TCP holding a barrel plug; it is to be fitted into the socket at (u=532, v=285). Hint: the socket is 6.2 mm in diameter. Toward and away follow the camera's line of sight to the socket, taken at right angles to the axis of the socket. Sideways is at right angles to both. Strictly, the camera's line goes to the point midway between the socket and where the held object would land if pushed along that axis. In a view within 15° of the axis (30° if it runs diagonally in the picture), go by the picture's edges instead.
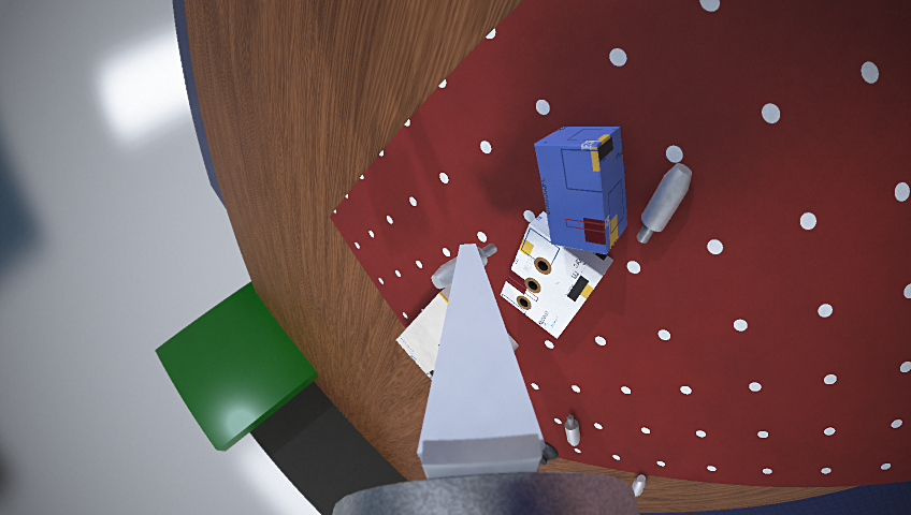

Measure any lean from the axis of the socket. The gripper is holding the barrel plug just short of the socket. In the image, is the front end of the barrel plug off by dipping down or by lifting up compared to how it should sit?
down
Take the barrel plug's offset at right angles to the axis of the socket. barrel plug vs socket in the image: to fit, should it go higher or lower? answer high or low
low
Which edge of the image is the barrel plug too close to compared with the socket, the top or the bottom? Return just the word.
top
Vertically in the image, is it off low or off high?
High
